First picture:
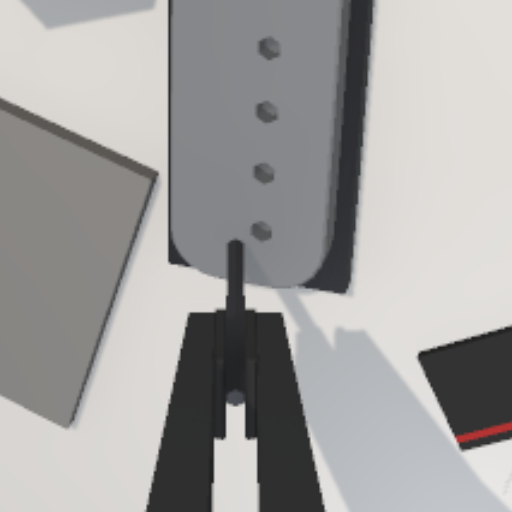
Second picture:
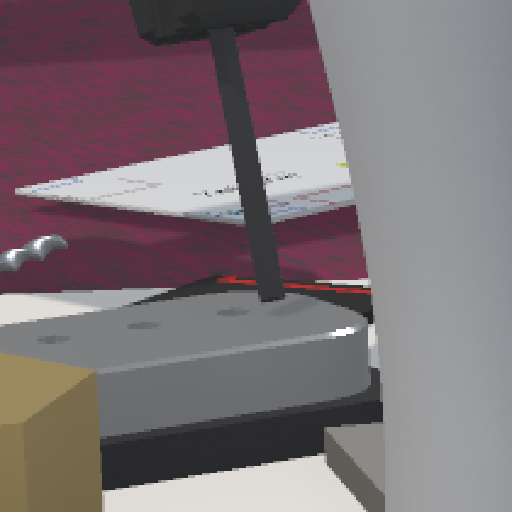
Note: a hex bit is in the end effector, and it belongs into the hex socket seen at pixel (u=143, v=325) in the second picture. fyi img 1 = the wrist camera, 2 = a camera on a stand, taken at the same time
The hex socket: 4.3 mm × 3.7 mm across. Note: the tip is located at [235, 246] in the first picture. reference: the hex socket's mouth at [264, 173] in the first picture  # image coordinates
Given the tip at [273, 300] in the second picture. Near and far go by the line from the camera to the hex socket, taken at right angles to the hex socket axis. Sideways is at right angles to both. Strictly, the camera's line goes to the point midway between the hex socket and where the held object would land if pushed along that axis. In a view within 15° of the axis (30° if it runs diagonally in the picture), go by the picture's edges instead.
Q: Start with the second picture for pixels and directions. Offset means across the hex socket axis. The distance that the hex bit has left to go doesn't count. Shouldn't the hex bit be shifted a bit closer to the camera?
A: Yes

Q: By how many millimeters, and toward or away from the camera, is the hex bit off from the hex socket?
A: 3 mm away from the camera.

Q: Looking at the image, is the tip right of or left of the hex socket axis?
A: Right

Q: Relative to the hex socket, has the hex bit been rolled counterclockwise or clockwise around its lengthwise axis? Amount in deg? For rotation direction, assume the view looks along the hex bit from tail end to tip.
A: Can't tell exactly from this view: probably between 9° clockwise and 20° counterclockwise. I'd look again from closer, or from another side.

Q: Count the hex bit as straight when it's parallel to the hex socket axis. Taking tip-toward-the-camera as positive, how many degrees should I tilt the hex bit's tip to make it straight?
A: -15 degrees

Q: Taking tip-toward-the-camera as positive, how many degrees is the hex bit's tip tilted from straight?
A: 15 degrees

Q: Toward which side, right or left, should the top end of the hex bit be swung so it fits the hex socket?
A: right

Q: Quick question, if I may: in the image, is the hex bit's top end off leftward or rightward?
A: It is off 8° leftward.
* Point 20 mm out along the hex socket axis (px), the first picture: [230, 223]
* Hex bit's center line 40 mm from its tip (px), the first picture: [235, 374]
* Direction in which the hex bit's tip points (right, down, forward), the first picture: [0.00, -0.45, 0.89]
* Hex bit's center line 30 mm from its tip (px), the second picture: [224, 47]
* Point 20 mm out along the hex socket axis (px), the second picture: [134, 154]
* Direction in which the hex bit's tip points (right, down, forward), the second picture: [0.17, 0.98, -0.11]
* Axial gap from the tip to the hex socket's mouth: 2 mm
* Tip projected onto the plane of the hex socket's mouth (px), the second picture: [274, 314]
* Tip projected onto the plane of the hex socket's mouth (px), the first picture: [238, 242]
